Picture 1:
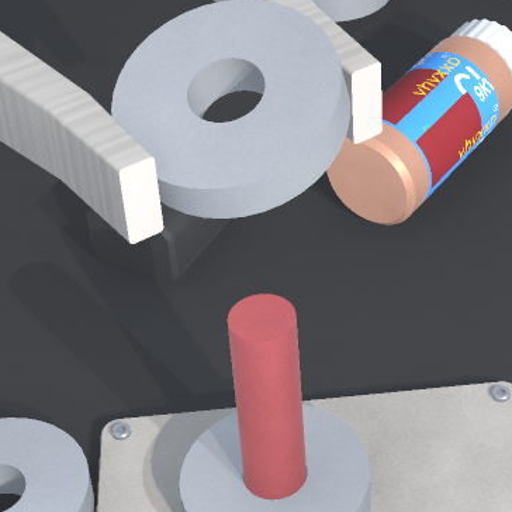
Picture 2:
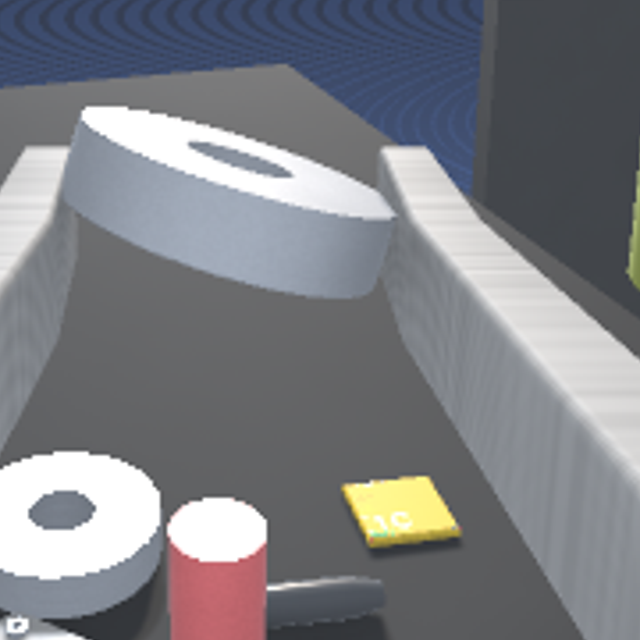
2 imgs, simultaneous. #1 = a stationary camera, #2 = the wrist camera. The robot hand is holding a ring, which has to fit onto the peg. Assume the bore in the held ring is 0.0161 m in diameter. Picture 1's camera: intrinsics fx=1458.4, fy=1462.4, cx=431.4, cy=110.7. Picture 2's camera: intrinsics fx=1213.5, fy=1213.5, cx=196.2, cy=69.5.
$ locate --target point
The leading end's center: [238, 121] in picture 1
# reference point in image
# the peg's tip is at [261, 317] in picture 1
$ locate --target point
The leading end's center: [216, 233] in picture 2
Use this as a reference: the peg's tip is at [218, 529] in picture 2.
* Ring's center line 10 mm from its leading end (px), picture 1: [227, 93]
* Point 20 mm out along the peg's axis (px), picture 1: [256, 250]
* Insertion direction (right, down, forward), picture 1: [-0.01, 0.81, 0.59]
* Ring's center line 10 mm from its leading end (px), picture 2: [236, 167]
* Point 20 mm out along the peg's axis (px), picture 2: [218, 417]
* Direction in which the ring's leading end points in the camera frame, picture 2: [-0.29, 0.95, 0.09]
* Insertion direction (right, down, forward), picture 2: [0.00, 0.96, 0.28]
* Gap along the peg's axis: 52.5 mm
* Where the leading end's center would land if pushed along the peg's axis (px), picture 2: [214, 544]
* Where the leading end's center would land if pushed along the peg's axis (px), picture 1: [255, 307]
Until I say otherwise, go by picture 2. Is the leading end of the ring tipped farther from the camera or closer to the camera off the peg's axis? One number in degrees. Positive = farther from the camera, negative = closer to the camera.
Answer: -10.8
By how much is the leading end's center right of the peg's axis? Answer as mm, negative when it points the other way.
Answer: -0.5
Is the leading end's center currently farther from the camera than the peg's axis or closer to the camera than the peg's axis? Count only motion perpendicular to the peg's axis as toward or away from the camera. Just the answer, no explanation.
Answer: Closer
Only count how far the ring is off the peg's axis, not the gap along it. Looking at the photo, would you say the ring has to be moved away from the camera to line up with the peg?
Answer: Yes
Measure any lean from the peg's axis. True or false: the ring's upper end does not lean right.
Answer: false
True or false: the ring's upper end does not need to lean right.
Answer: true
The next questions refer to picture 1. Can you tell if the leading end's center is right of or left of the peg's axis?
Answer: Left
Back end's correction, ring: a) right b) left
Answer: a
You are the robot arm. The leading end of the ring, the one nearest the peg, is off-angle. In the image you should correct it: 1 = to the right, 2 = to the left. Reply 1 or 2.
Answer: 2
